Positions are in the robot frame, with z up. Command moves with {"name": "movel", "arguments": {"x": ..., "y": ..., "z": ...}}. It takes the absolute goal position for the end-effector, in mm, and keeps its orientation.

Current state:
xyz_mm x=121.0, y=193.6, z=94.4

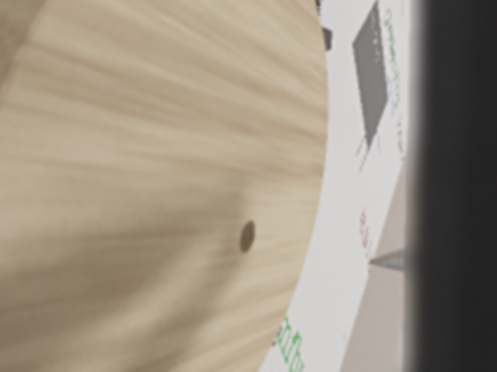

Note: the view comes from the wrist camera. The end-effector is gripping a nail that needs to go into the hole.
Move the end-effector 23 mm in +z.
{"name": "movel", "arguments": {"x": 121.0, "y": 193.6, "z": 117.4}}
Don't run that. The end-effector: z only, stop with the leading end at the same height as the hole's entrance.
{"name": "movel", "arguments": {"x": 121.0, "y": 193.6, "z": 73.0}}
